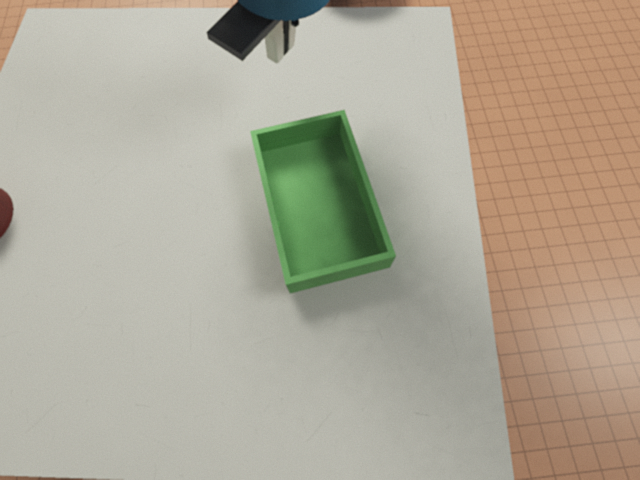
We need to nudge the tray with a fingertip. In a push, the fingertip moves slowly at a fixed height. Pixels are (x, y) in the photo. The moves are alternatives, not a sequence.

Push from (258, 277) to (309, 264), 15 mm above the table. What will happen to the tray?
It slides, and turns counterclockwise by about 20° (seen from above).

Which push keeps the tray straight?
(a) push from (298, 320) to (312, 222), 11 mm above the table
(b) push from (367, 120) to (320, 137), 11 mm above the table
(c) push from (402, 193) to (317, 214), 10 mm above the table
(a)

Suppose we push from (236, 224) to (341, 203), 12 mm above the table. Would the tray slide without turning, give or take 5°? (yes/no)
no
